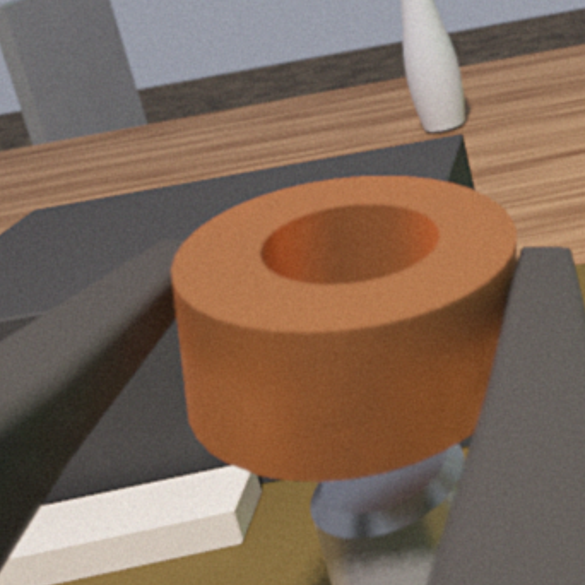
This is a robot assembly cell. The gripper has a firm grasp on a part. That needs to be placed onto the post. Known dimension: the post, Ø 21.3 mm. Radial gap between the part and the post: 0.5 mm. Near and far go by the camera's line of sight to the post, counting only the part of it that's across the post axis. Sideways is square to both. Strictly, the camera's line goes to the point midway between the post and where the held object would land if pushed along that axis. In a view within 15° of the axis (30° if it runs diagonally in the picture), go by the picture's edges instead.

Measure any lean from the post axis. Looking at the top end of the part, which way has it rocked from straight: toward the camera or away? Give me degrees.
Toward the camera, 5°
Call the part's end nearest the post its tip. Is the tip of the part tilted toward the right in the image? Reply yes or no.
no
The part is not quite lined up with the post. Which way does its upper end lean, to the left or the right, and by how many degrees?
To the right, 9°
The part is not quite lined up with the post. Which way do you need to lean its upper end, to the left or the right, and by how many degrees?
To the left, 9°
